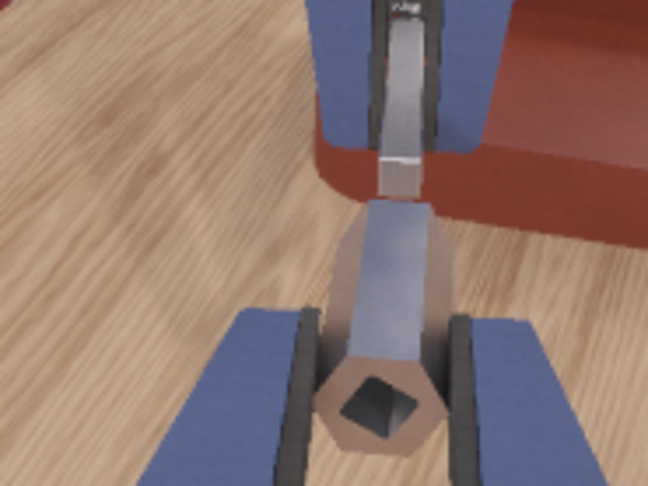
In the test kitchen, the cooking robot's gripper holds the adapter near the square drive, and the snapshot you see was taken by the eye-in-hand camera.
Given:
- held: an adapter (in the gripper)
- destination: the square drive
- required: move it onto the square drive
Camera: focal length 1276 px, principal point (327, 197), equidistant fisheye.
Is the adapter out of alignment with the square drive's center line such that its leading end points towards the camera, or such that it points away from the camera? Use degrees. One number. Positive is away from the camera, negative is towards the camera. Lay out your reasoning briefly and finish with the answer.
Leading end at (396, 243)
30 mm back along its center line: (382, 375)
If it were straight, that would be at (388, 369)
The difference has a component of 6.2 px away from the camera
At about 7.23 px/mm, that's 6.2 / 7.23 = 0.9 mm
Its tail end leans asin(0.9 / 30) = 2° that way, so its leading end points towards the camera
Final answer: -2

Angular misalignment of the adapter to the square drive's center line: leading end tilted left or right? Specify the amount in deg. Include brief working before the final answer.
Leading end at (396, 243)
30 mm back along its center line: (382, 375)
If it were straight, that would be at (388, 369)
The difference has a component of 5.7 px left
At about 8.79 px/mm, that's 5.7 / 8.79 = 0.6 mm
Its tail end leans asin(0.6 / 30) = 1° that way, so its leading end points right
Final answer: 1° right

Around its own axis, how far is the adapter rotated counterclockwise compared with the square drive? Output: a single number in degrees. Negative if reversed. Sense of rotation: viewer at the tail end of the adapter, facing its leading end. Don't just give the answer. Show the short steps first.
Across its leading end, its midline runs from (354, 218) to (437, 268)
Matched to the square drive, that would run from (346, 240) to (446, 246)
So it's rolled about 32° clockwise
Final answer: -32
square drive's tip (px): (399, 178)
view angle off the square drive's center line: 26°
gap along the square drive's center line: 17.4 mm
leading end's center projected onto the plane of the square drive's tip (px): (399, 187)
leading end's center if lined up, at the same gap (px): (396, 235)
